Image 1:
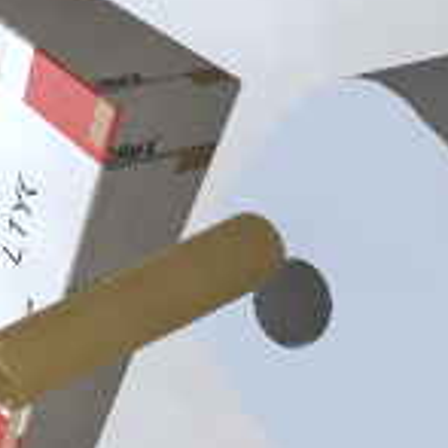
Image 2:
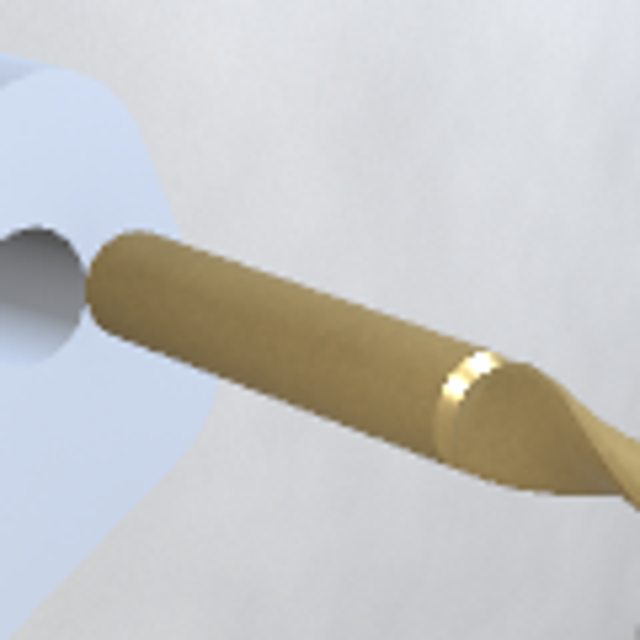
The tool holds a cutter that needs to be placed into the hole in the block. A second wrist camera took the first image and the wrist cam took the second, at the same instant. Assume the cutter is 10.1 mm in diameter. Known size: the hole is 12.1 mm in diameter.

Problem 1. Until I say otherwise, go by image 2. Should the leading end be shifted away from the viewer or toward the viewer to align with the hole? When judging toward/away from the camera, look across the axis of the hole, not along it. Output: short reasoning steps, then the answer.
Image 2: leading end at (127, 282), hole at (31, 297)
Image 1: leading end at (256, 246), hole at (290, 303)
Let g be the gap along the axis, d the offset away from image 2's camera, and s the offset downward in image 2
s ≈ -3.6 mm
In image 2 it looks 6.8 mm out along the axis: 0.73 g + 0.68 d + 0.01 s = 6.8
In image 1 it looks -8.4 mm across the axis (down is positive): -0.93 d + 0.36 s = -8.4
Solving: g = 2.2 mm, d = 7.6 mm
=> toward
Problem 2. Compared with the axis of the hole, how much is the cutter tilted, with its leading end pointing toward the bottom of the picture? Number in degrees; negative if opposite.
-4
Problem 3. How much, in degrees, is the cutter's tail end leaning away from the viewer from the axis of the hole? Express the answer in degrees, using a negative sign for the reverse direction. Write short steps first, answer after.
Leading end at (127, 282)
50 mm back along its center line: (571, 446)
If it were straight, that would be at (626, 422)
The difference has a component of 38.4 px toward the viewer
At about 4.65 px/mm, that's 38.4 / 4.65 = 8.3 mm
Its tail end leans asin(8.3 / 50) = 10° that way, so its leading end points away from the viewer
=> -10
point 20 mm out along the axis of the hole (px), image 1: (161, 339)
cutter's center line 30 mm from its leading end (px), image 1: (70, 339)
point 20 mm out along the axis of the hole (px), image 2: (230, 354)
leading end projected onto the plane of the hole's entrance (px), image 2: (106, 276)
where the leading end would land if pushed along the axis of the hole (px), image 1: (271, 243)
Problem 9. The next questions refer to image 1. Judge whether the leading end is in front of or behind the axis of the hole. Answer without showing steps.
behind
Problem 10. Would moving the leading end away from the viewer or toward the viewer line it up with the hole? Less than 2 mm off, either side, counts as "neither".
neither
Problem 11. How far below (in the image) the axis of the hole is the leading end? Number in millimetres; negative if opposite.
-8.4
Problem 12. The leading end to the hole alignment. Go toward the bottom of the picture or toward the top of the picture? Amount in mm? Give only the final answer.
down, 8.4 mm
